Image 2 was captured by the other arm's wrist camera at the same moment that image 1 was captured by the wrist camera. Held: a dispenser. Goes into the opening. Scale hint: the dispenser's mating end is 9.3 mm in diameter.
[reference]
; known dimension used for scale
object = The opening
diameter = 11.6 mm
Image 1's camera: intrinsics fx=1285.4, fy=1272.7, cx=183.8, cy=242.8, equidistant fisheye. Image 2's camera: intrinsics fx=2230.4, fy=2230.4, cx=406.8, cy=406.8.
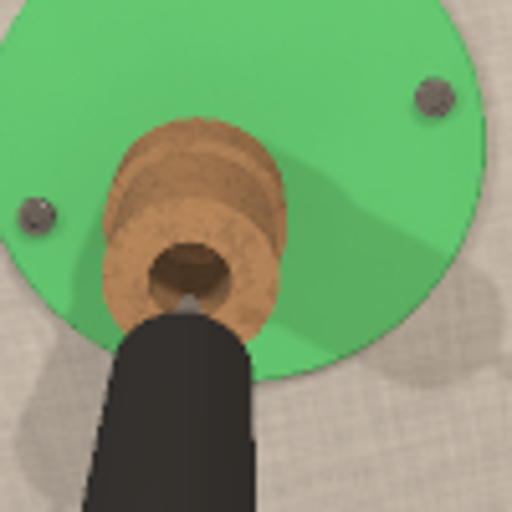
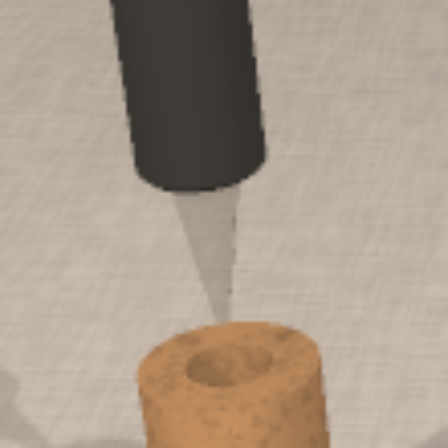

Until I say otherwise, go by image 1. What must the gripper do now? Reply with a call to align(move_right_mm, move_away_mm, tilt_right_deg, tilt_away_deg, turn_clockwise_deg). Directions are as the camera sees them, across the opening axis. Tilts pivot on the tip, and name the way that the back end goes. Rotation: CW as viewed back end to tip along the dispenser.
align(-0.2, -0.2, 0, 0, 0)
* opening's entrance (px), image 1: (189, 281)
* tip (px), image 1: (189, 301)
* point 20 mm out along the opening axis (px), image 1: (184, 342)
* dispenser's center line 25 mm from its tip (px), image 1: (181, 386)
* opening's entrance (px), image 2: (228, 365)
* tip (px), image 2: (222, 320)
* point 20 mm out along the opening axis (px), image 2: (210, 226)
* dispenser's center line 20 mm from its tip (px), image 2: (203, 178)
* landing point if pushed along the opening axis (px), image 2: (228, 364)
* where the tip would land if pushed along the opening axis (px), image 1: (191, 282)
